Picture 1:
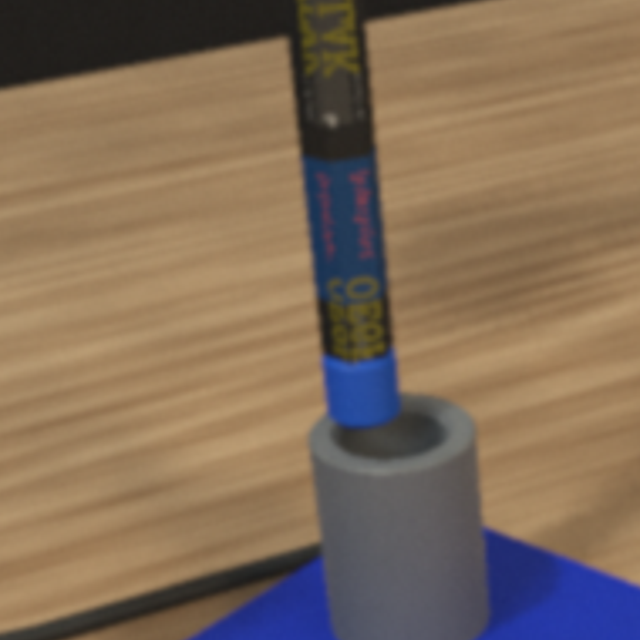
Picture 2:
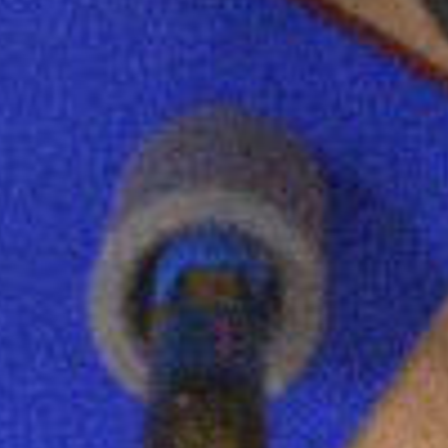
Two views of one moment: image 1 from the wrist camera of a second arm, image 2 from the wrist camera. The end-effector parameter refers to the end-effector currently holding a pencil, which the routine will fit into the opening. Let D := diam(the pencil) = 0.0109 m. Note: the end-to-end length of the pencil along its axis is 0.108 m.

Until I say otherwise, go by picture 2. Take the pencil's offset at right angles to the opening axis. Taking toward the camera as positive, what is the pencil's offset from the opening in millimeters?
4.1 mm
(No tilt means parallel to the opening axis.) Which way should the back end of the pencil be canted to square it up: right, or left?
It should be canted left.
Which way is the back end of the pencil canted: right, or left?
It's canted right.
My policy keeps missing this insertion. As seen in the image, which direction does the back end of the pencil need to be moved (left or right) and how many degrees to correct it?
Left, 2.0 degrees
